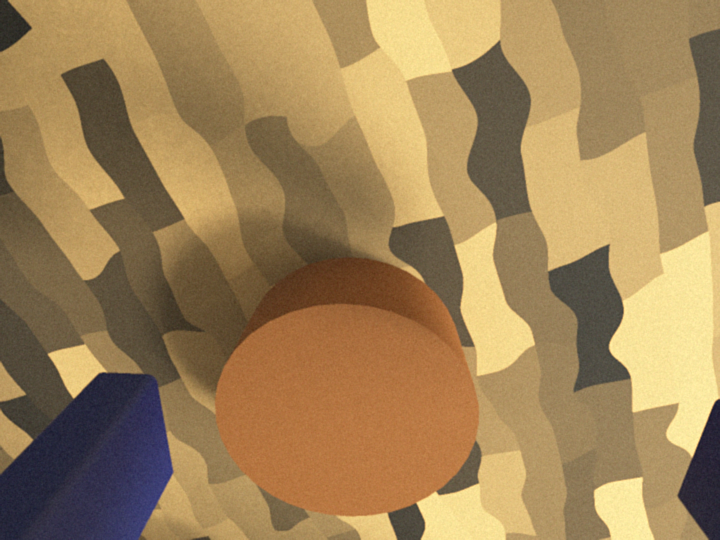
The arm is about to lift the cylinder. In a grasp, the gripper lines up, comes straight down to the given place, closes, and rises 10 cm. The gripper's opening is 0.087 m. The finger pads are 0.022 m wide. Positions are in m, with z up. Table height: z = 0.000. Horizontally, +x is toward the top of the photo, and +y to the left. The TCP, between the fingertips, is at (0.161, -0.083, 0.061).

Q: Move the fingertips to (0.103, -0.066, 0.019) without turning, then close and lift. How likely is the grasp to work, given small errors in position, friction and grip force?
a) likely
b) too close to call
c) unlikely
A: c
